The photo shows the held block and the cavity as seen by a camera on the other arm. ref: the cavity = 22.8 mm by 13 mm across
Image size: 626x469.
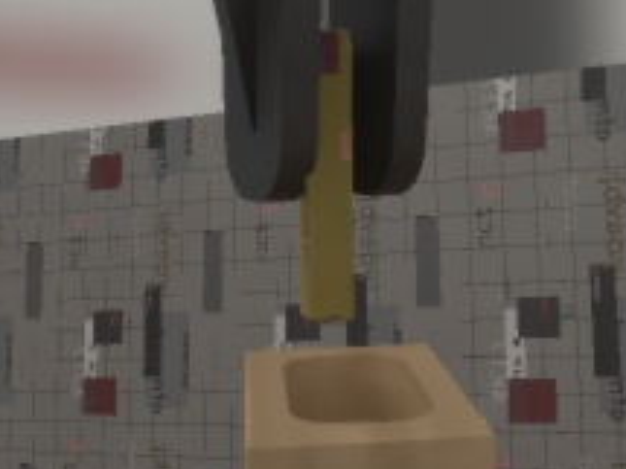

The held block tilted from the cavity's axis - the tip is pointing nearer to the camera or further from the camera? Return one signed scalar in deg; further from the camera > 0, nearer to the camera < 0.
-9

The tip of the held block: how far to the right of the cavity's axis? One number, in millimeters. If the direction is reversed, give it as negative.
-3

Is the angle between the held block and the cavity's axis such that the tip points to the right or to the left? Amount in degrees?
Right, 1°

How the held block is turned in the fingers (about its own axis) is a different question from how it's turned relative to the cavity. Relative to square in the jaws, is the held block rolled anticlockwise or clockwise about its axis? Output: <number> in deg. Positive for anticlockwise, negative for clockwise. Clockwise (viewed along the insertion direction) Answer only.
-24

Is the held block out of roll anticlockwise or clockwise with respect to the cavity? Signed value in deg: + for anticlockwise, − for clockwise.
0

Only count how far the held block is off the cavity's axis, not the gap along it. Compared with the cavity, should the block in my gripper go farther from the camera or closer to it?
It should go closer to the camera.

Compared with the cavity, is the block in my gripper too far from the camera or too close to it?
It's too far from the camera.
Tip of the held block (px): x=326, y=318
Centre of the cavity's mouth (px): x=353, y=385
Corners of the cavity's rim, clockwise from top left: x=280, y=357, x=401, y=352, x=442, y=418, x=291, y=426
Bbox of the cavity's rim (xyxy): [280, 352, 442, 426]
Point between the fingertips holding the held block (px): x=324, y=197
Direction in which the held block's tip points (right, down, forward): [0.03, 1.00, -0.10]
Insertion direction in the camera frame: [-0.01, 1.00, 0.07]
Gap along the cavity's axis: 1 mm
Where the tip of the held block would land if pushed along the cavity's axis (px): x=326, y=329
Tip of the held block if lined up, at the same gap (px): x=353, y=371
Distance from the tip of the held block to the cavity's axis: 24 mm
